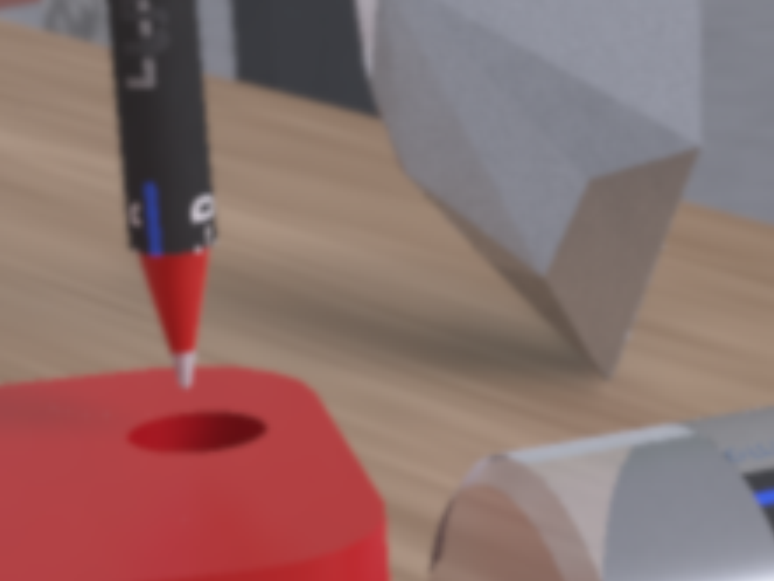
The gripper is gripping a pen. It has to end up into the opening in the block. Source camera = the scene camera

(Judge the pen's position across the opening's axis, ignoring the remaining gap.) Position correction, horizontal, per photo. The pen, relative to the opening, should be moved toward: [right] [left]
Right
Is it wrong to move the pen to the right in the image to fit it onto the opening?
No
